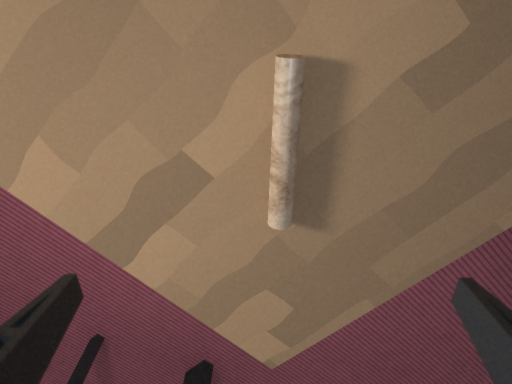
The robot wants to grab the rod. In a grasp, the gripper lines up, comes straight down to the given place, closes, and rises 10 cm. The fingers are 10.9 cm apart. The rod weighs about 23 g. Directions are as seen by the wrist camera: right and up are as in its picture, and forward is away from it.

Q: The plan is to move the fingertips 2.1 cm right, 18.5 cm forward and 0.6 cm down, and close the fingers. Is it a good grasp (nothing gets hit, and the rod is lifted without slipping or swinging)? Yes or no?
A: No

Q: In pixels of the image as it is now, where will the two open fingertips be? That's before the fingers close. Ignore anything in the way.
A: (218, 232) and (351, 233)

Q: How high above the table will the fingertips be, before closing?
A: 1.1 cm
